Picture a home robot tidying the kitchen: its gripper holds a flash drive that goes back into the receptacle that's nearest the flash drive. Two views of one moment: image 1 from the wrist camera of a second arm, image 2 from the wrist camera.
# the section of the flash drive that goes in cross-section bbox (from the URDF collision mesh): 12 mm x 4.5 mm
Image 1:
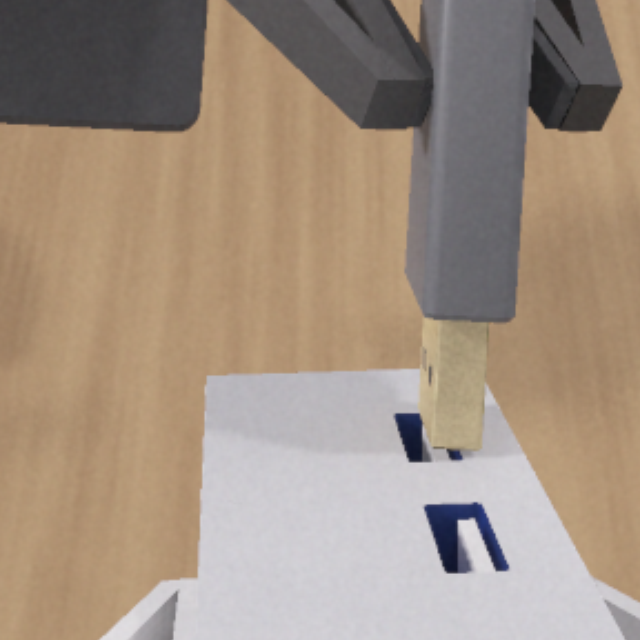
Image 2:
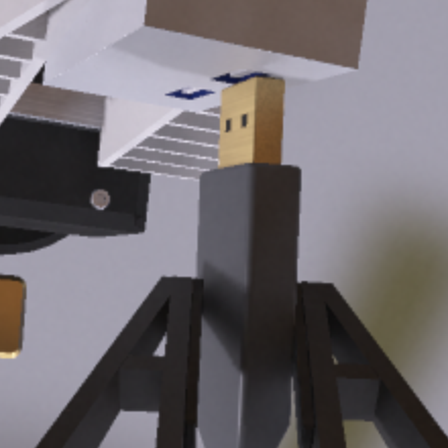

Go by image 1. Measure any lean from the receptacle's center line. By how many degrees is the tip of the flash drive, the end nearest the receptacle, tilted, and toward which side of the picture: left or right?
4° to the left
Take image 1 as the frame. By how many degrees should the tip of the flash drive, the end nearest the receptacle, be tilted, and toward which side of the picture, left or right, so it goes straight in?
4° to the right
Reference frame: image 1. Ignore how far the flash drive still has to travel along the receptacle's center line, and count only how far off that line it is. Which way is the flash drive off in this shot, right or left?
It's off to the right.
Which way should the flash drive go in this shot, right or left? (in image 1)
It should go left.
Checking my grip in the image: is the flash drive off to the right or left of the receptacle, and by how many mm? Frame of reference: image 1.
Right, 2.0 mm
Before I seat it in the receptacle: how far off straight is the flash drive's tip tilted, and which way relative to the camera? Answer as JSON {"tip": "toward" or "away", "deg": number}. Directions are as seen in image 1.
{"tip": "toward", "deg": 3}
